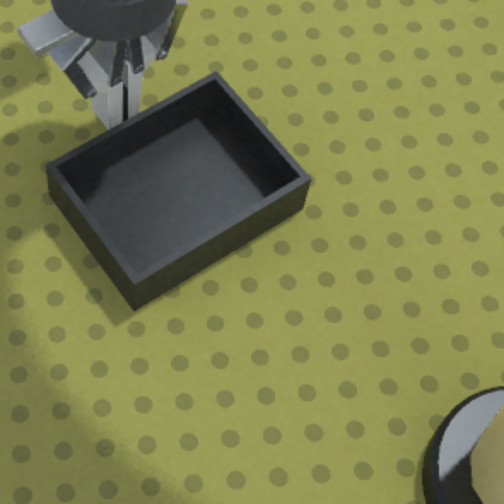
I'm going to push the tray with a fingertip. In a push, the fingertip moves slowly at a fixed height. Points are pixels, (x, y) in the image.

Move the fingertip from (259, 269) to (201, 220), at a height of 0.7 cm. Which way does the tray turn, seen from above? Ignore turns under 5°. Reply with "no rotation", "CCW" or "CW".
no rotation
